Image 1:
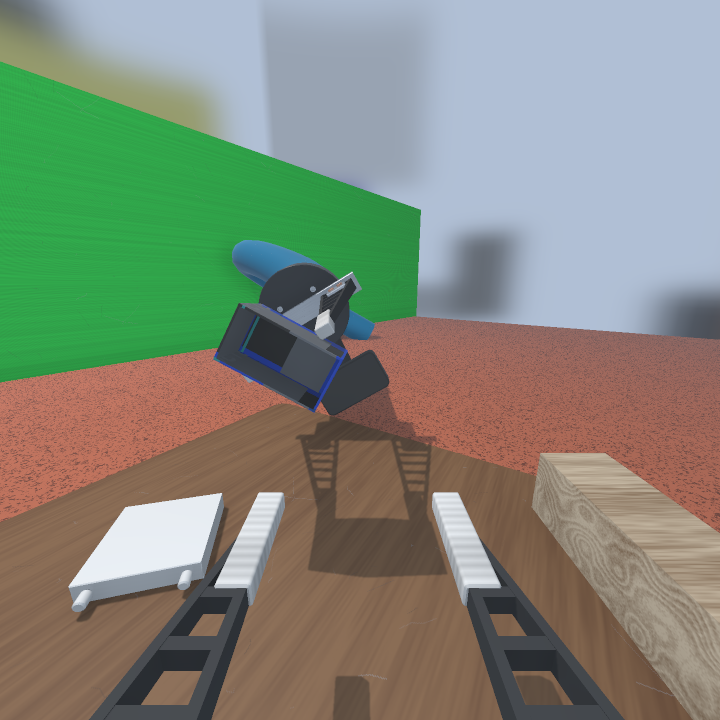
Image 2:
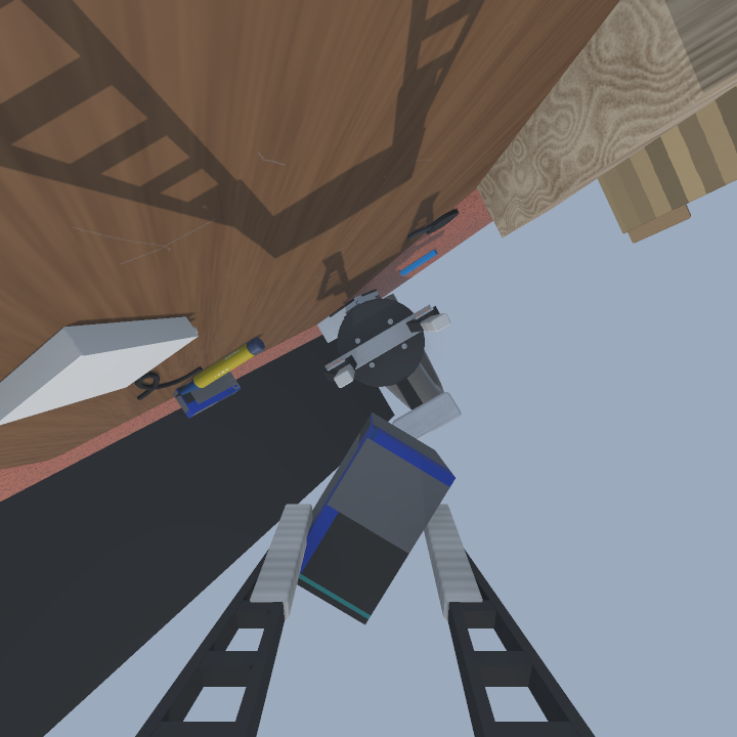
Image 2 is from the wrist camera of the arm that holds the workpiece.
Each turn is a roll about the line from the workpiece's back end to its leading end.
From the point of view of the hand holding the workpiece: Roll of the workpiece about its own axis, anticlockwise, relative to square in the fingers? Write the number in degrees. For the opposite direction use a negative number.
-31.2
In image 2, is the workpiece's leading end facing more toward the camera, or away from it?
away
